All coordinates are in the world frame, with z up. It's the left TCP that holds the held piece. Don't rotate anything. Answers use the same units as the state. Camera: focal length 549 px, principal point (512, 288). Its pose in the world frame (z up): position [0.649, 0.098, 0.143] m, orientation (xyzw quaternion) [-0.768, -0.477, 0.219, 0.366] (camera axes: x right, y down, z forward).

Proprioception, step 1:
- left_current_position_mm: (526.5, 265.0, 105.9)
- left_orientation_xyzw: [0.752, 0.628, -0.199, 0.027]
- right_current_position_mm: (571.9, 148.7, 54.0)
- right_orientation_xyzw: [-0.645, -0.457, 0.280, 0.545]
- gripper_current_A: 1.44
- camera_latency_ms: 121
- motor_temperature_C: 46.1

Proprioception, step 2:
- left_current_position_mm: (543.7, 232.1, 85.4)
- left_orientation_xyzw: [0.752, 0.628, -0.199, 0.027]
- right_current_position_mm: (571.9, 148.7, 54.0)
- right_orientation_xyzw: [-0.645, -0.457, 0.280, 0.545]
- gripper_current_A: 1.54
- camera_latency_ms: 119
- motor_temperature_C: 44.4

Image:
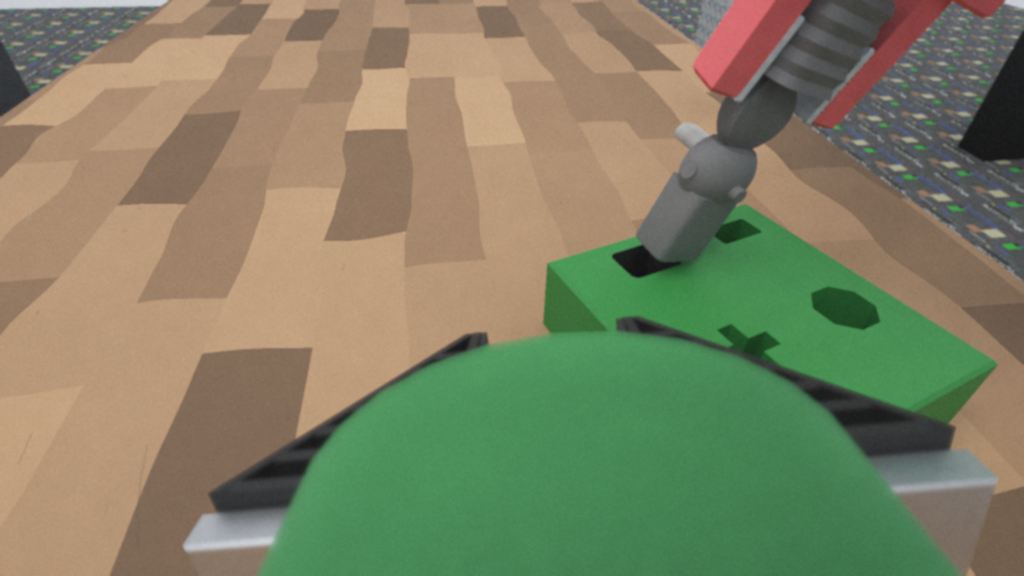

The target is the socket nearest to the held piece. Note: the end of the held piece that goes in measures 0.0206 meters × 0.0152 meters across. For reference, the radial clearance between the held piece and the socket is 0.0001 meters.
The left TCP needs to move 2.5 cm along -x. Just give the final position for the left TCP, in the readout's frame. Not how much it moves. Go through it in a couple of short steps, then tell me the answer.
Now at (543.7, 232.1, 85.4)
Move by (-25.0, 0.0, 0.0)
x: 543.7 - 25.0 = 518.7
y: 232.1 + 0.0 = 232.1
z: 85.4 + 0.0 = 85.4
Final answer: (518.7, 232.1, 85.4)
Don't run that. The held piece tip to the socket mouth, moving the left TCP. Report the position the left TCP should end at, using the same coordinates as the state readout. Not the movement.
(540.5, 227.5, 80.0)
